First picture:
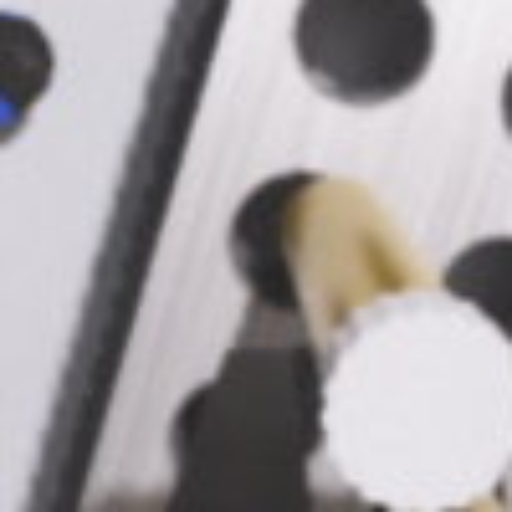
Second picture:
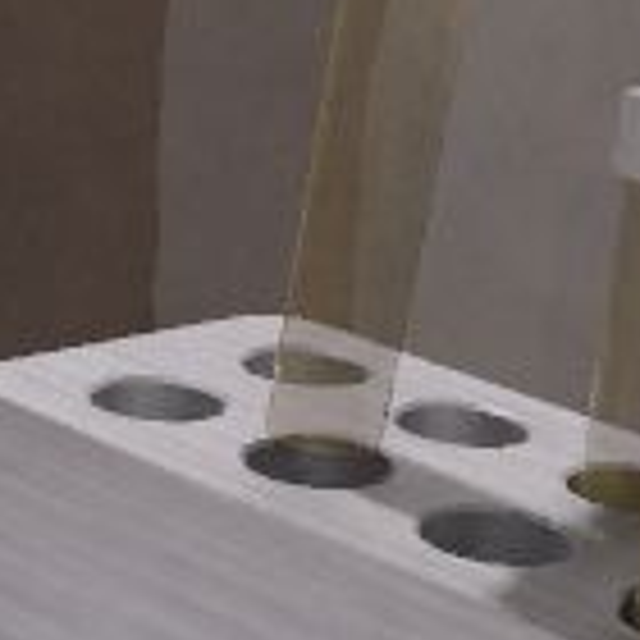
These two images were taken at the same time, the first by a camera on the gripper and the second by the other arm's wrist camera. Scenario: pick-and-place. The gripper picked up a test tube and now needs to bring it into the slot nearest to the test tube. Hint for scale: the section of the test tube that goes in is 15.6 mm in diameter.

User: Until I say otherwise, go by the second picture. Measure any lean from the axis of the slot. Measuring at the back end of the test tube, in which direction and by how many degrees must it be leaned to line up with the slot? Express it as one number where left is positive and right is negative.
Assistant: +4°
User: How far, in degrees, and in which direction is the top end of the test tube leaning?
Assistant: 4° to the right
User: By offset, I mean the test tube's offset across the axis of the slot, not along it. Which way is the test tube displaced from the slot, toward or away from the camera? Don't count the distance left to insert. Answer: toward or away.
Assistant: away
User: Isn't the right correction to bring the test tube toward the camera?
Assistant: Yes
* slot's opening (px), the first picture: [299, 243]
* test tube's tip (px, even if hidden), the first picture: [336, 231]
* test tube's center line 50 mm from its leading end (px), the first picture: [378, 314]
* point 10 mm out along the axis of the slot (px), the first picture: [302, 252]
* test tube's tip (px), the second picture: [321, 443]
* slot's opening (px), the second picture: [316, 461]
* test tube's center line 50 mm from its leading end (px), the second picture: [394, 62]
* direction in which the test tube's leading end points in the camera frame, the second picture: [-0.17, 0.91, 0.37]
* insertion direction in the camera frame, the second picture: [-0.09, 0.92, 0.39]
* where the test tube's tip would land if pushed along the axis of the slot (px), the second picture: [321, 448]
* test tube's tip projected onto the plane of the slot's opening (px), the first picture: [336, 230]
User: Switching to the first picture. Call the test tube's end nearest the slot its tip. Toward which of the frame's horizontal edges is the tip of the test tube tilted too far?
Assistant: Toward the top edge
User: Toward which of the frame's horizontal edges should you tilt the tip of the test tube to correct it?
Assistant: Toward the bottom edge
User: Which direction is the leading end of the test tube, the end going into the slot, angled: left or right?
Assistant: left
